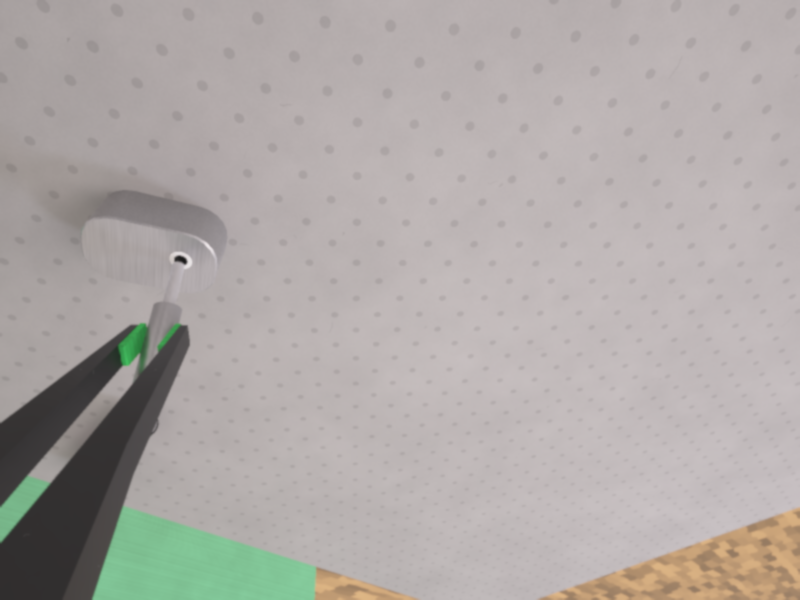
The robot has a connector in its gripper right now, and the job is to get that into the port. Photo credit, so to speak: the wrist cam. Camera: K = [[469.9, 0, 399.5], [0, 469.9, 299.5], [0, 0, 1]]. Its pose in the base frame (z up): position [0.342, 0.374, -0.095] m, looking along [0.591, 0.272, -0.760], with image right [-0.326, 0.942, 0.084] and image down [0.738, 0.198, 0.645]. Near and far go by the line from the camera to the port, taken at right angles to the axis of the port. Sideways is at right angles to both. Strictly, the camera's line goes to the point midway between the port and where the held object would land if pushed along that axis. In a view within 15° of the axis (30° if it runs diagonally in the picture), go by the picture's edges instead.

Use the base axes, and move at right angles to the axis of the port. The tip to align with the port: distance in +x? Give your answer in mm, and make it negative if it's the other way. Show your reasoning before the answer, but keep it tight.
Move right ≈ 0.0 mm, along [0.26, 0.97, 0.00]
Move away from the camera ≈ -0.1 mm, along [0.97, -0.26, 0.00]
x: 0.0 × 0.26 + -0.1 × 0.97 = -0.1 mm
Final answer: -0.1
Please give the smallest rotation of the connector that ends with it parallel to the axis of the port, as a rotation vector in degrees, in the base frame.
[4, -20, 0]
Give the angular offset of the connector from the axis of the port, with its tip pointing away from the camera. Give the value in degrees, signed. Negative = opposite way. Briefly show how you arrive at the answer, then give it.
If it were straight, the connector would be seen about 40° from end-on
It's seen about 58° from end-on
Its tail end leans 58 - 40 = 18° away from the camera, so its tip points towards the camera
Final answer: -18
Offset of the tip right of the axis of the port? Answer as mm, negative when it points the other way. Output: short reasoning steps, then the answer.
Tip at (179, 263), port at (180, 260)
Gap along the axis ≈ 2.1 mm
Pushed straight in, it lands at (180, 260)
Its miss has a component of 0.1 px left
Scale that way ≈ 3.08 px/mm
Offset = 0.1 / 3.08 = 0.0 mm
Final answer: 0.0
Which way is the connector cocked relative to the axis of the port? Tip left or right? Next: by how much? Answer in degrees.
Left, 8 degrees
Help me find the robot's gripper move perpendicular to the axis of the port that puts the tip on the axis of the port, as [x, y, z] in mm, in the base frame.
[-0.1, 0.1, 0.0]
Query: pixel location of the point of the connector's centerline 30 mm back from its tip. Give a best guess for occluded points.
(159, 340)
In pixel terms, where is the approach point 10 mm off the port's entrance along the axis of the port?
(172, 277)
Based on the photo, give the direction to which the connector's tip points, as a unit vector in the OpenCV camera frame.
[-0.03, -0.87, 0.50]
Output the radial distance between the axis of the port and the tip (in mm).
0.1 mm
